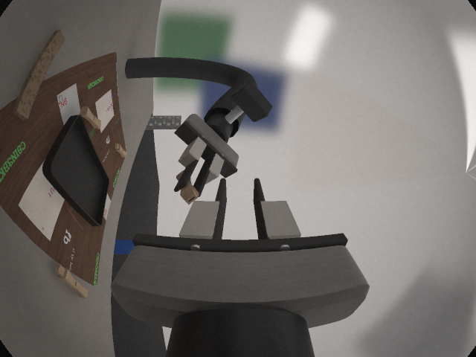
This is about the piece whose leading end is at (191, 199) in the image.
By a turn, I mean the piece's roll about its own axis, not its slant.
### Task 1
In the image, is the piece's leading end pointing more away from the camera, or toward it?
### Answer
Toward

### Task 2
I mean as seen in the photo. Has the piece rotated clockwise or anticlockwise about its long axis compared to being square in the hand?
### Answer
Clockwise
